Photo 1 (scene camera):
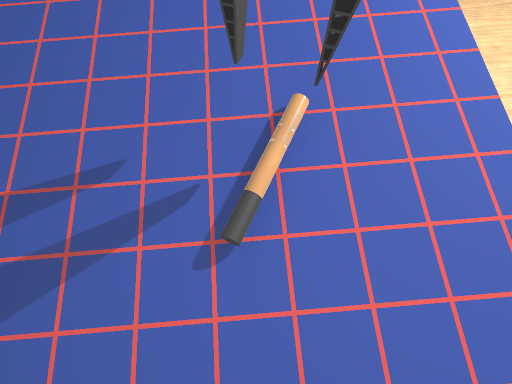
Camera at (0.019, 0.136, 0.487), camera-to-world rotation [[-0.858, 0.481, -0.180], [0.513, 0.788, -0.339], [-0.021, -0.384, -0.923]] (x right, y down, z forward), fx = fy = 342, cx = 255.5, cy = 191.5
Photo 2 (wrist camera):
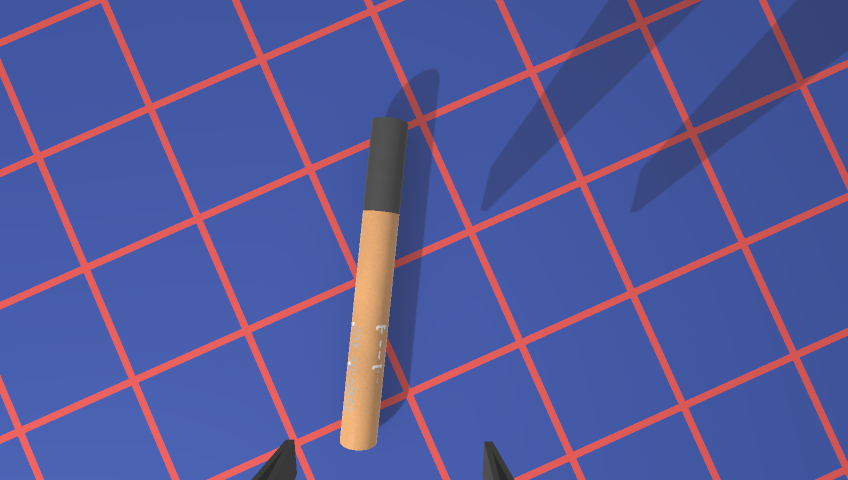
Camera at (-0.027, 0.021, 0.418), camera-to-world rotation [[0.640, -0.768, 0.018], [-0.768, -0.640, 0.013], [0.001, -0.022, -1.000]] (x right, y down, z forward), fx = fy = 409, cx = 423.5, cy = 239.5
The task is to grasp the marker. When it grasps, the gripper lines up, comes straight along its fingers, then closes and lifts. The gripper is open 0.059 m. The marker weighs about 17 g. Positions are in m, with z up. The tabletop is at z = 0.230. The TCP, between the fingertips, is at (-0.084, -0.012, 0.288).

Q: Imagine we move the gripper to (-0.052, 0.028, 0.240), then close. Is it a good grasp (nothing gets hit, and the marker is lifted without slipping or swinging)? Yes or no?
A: Yes

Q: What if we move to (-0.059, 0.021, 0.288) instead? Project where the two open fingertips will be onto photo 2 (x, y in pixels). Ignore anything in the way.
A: (265, 325) and (452, 327)

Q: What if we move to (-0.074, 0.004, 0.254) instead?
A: (305, 368) and (453, 369)

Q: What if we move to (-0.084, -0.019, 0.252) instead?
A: (336, 422) and (483, 424)

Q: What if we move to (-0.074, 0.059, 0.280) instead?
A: (160, 286) and (335, 288)

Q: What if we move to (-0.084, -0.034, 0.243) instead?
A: (367, 436) and (506, 438)
